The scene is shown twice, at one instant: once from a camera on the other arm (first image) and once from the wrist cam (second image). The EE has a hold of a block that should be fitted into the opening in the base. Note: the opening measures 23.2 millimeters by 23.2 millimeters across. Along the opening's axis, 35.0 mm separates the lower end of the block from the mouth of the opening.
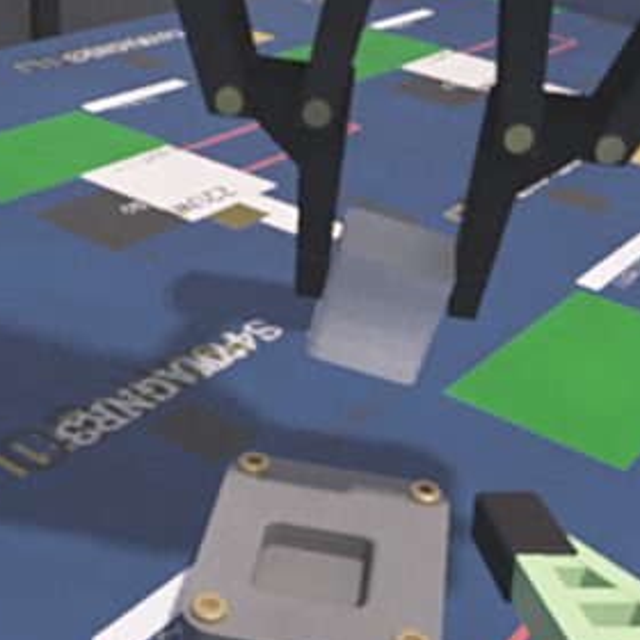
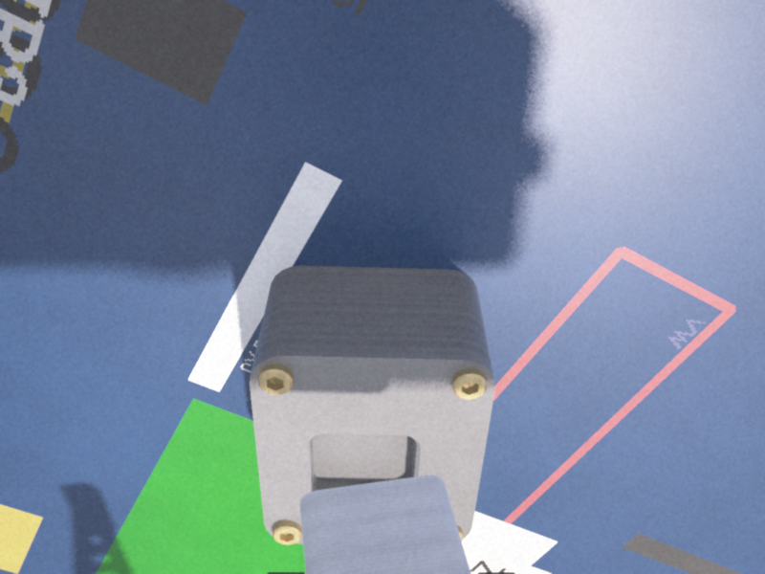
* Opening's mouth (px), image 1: (314, 560)
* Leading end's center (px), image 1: (363, 343)
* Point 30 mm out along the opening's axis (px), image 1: (333, 437)
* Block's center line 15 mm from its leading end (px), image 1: (387, 278)
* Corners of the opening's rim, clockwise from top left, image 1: (267, 516), (376, 535), (365, 608), (247, 586)
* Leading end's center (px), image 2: (373, 528)
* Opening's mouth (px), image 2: (362, 473)
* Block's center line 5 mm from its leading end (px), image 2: (378, 556)
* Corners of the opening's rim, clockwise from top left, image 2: (308, 435), (417, 438), (411, 507), (311, 505)
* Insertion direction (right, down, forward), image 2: [0.00, -0.58, 0.82]
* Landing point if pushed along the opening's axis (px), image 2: (375, 378)
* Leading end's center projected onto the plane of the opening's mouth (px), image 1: (340, 482)
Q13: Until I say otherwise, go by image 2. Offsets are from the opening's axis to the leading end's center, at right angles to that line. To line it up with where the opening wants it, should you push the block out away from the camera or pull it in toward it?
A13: Push out
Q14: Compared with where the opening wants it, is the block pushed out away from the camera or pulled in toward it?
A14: Pulled in
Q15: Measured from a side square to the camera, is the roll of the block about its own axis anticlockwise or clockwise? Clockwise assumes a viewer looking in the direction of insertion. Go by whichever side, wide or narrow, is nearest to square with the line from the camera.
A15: Clockwise
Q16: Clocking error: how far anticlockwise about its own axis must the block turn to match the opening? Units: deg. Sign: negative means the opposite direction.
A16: -2
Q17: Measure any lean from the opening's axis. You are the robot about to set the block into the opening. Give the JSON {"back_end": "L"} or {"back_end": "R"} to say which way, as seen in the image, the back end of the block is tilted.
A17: {"back_end": "R"}
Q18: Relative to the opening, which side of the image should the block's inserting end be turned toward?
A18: Right
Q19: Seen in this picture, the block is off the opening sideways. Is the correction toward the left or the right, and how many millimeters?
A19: Toward the left, 2 mm
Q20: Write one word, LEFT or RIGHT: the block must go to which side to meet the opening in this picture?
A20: LEFT
